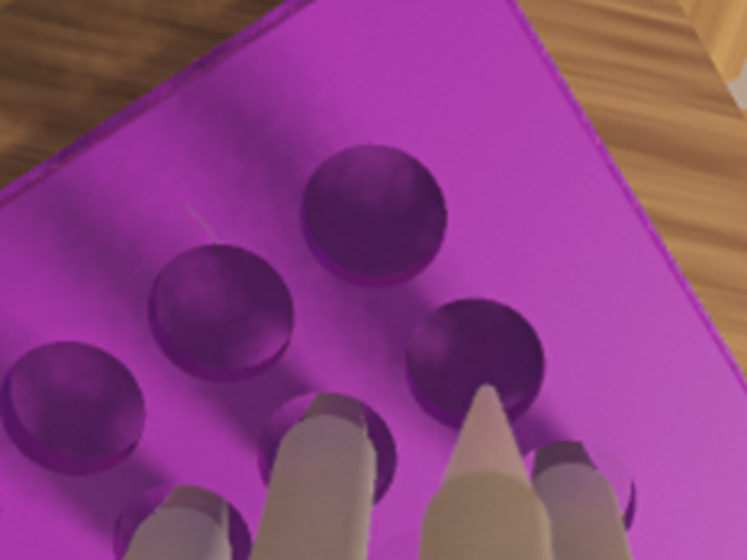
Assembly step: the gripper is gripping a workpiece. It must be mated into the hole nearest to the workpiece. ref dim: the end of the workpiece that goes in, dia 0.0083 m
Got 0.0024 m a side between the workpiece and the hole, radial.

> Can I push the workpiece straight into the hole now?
Yes. It's lined up and straight, so slide it straight in.
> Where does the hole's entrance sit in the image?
(475, 365)
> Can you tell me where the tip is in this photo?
(486, 394)
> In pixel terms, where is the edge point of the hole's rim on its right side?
(545, 361)
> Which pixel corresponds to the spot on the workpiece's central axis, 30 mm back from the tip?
(485, 523)
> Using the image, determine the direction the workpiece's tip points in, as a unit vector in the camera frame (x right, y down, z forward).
[-0.06, -0.36, 0.93]
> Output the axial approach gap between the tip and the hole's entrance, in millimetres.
8.3 mm
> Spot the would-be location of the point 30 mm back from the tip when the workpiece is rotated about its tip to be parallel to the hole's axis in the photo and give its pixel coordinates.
(496, 523)
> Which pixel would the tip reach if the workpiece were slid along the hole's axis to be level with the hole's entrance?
(484, 366)
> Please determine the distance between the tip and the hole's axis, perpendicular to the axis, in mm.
0.8 mm
